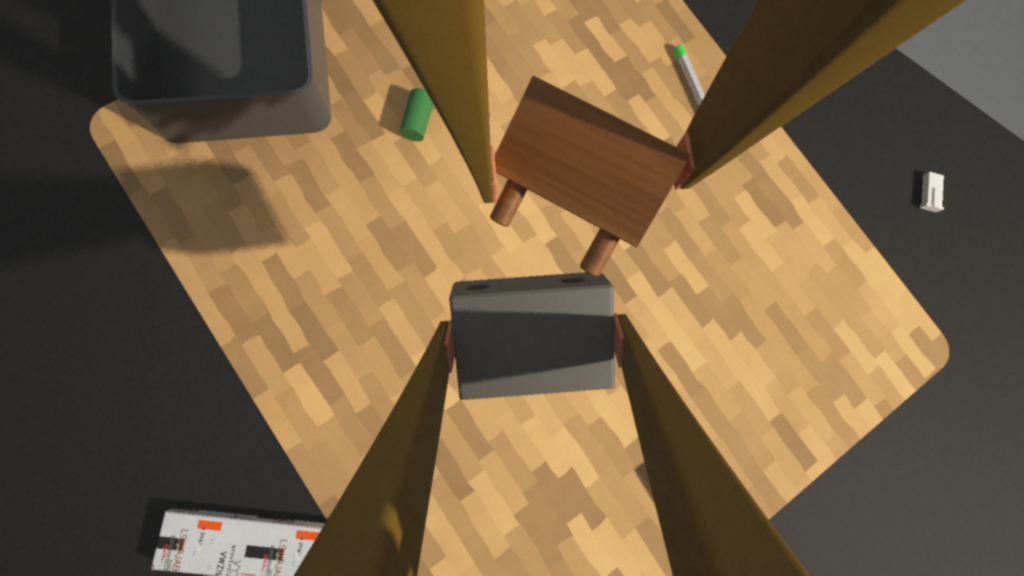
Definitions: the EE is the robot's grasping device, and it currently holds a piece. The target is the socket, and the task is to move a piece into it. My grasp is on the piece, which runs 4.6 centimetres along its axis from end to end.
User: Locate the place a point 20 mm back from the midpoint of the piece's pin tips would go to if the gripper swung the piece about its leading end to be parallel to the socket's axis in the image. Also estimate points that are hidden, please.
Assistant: [540, 186]

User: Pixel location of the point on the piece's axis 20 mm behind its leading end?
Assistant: [571, 192]

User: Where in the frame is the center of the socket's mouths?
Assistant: [525, 283]

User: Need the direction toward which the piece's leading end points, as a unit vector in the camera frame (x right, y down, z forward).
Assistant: [-0.45, 0.86, 0.25]

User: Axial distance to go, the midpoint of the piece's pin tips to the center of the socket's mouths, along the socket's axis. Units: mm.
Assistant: 15 mm

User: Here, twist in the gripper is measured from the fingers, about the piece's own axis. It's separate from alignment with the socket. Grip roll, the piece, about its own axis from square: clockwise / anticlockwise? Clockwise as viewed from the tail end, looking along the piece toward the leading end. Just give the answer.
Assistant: Clockwise

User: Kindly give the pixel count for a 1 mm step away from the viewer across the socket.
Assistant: 0.7

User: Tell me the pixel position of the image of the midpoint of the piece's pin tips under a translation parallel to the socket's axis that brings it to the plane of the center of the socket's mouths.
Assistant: [545, 288]

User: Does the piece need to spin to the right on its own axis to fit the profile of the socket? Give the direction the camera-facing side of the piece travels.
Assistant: Yes

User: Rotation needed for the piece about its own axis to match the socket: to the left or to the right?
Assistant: Right

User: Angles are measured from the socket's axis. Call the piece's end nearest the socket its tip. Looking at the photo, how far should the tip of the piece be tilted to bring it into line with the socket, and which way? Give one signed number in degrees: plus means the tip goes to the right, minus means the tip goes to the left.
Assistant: 30°

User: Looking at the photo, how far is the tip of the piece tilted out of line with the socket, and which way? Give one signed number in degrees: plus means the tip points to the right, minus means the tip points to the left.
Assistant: -30°

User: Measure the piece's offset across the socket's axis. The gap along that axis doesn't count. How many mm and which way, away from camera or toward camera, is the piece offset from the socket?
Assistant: 9 mm toward the camera.

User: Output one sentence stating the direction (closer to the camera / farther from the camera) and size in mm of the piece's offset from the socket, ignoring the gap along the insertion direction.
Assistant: The piece is 9 mm closer to the camera.

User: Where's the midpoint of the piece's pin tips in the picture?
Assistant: [543, 246]
